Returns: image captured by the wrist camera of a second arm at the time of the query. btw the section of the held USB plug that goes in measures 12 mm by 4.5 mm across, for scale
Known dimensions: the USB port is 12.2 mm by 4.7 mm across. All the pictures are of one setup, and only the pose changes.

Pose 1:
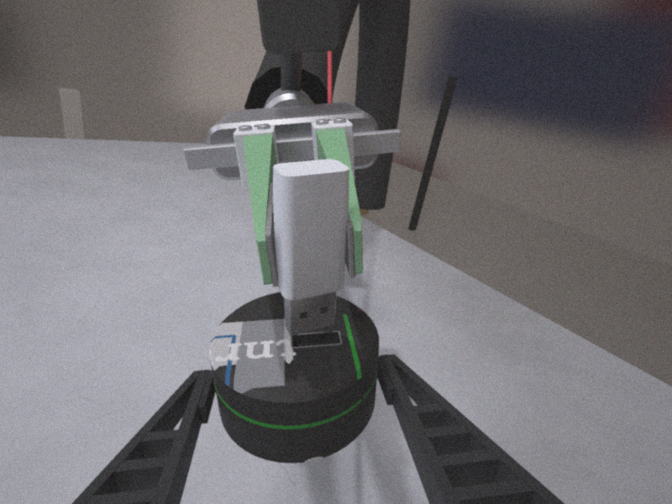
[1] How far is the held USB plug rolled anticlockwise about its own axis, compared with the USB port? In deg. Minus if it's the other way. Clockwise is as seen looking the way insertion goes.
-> 17
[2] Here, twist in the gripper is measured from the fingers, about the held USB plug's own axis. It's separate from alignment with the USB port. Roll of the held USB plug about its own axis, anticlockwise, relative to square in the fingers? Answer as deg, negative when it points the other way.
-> 17
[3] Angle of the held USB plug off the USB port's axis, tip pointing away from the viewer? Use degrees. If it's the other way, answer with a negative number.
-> 3
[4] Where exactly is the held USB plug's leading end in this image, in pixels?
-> (310, 325)
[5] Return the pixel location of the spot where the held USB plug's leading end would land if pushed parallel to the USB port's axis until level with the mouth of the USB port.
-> (310, 338)

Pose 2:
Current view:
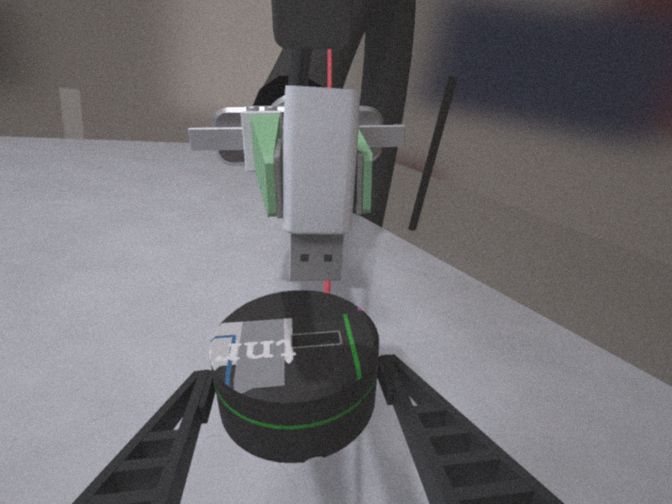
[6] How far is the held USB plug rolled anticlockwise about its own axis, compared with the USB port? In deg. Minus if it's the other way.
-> -1
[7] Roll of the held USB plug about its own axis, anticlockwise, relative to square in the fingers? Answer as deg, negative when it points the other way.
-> 0
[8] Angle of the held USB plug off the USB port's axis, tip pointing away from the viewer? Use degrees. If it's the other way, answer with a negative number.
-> -5
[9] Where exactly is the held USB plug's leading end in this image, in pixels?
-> (314, 276)
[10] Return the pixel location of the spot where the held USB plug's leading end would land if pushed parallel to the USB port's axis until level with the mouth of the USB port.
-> (316, 339)

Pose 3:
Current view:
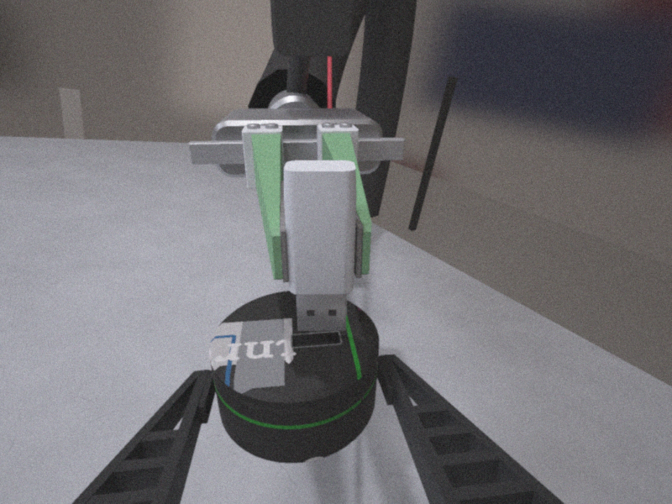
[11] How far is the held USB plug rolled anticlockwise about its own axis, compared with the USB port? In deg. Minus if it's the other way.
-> -6
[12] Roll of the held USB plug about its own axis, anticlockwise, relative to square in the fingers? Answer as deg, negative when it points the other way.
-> -6
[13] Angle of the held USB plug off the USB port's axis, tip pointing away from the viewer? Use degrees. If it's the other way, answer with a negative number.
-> 1
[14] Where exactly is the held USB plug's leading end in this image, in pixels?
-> (321, 325)
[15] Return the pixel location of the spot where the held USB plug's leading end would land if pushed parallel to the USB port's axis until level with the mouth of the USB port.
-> (322, 338)

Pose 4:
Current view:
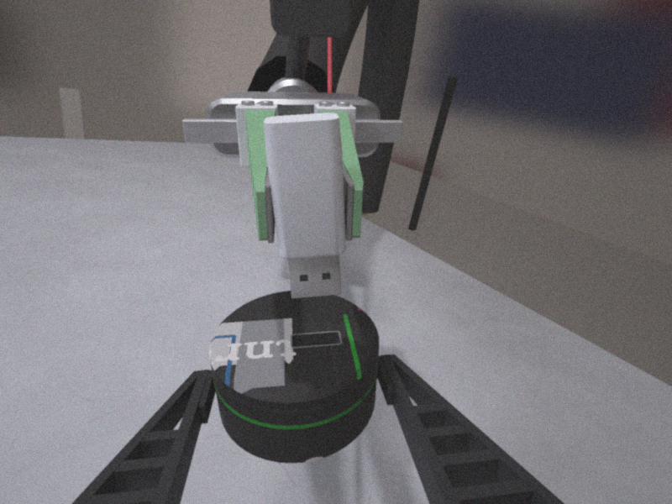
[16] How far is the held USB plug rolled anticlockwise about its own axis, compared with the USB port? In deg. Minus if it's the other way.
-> -3
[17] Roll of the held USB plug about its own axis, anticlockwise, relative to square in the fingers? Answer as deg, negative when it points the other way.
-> -2
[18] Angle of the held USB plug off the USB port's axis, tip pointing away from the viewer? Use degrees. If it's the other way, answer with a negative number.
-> 2
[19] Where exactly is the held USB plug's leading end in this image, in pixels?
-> (316, 291)
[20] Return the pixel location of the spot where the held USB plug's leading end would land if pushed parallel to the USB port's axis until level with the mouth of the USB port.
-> (317, 335)

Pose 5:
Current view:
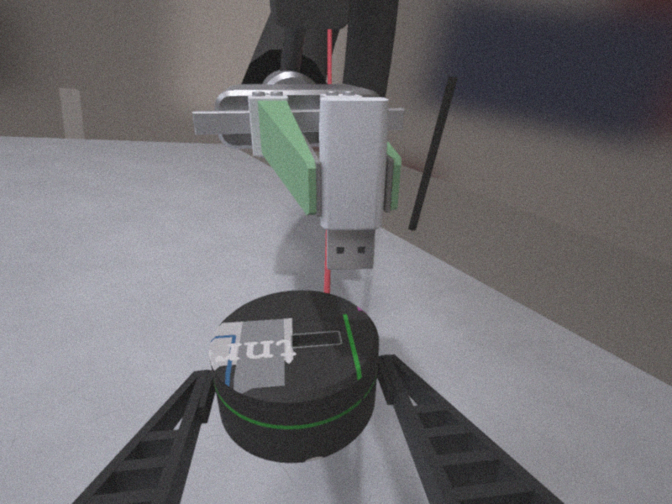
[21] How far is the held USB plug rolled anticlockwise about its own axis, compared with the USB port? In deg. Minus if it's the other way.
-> -5
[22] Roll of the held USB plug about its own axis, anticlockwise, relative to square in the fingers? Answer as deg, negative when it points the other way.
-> -8
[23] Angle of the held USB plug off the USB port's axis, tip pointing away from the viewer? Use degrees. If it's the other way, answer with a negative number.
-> 0
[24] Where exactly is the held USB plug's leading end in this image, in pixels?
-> (349, 265)
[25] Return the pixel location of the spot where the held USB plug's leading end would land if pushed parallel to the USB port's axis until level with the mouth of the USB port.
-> (348, 315)

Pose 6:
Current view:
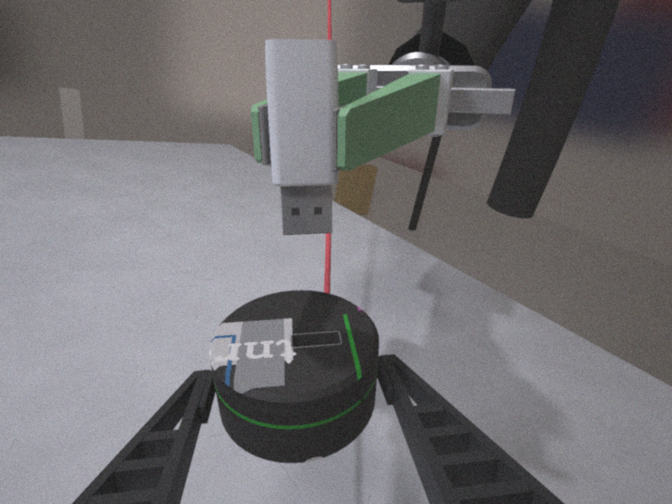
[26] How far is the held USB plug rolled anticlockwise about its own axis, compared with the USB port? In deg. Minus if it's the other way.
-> 1
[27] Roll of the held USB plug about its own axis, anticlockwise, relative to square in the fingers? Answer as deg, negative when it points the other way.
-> 26
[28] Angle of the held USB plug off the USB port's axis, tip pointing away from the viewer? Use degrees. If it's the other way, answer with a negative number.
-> -7
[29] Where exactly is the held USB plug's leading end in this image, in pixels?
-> (307, 231)
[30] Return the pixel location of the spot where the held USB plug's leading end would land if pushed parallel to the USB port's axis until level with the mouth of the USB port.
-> (309, 321)

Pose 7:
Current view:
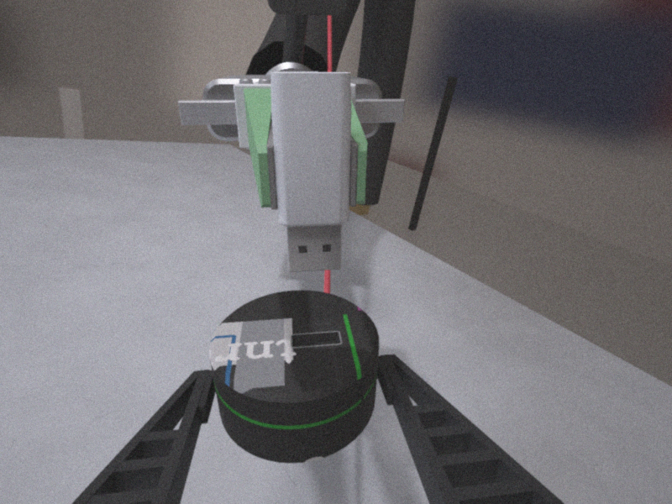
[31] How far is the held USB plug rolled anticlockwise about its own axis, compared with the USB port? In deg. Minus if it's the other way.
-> 0
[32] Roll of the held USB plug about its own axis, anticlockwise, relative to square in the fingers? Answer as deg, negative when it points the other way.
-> 0
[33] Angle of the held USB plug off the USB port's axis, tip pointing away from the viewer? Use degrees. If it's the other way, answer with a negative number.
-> 0
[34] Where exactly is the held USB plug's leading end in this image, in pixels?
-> (314, 266)
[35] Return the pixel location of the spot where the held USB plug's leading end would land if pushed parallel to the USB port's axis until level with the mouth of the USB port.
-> (316, 339)

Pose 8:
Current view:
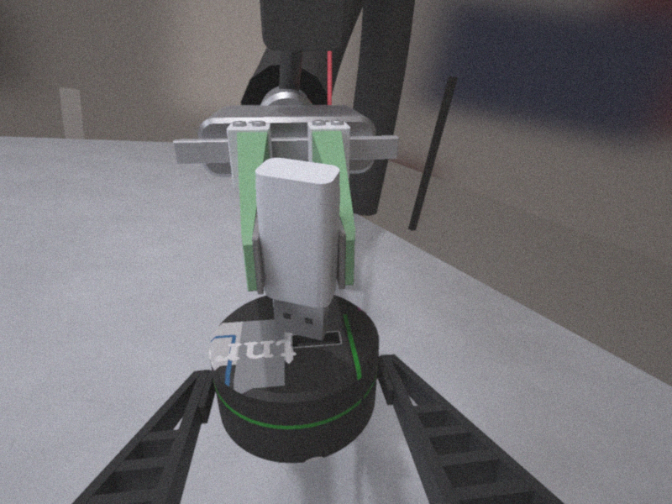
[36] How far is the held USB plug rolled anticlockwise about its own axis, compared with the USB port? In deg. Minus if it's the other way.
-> -22
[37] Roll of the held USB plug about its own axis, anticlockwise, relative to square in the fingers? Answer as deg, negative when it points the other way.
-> -22
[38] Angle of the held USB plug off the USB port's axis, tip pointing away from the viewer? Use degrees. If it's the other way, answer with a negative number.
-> 9
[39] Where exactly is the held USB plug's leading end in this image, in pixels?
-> (301, 329)
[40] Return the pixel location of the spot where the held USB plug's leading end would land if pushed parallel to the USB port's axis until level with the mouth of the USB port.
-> (302, 348)
